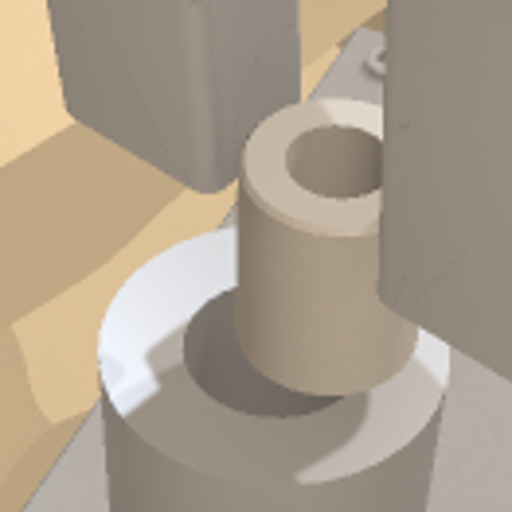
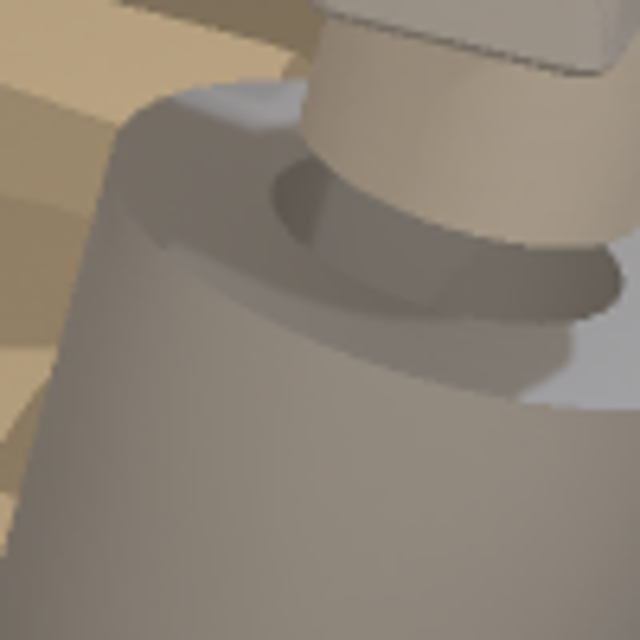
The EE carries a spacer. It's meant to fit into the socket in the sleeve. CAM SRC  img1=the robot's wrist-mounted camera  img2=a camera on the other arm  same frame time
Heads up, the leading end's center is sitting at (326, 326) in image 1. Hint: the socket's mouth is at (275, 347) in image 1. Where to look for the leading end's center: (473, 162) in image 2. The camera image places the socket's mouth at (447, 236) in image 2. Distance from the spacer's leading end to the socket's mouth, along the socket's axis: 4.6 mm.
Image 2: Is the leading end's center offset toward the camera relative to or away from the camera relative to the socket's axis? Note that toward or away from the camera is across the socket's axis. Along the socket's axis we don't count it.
toward
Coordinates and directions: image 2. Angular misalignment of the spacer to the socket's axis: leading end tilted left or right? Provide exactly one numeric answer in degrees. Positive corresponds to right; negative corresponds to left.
0
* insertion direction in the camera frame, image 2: [-0.25, 0.89, 0.37]
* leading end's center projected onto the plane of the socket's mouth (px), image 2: (438, 279)
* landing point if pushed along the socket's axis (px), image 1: (323, 370)
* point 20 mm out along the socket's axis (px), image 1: (284, 132)
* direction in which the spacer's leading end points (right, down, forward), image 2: [-0.25, 0.90, 0.37]
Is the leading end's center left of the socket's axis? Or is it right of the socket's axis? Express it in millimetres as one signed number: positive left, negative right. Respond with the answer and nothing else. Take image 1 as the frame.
-3
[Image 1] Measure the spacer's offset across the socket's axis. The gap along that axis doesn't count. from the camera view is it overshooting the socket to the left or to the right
to the right
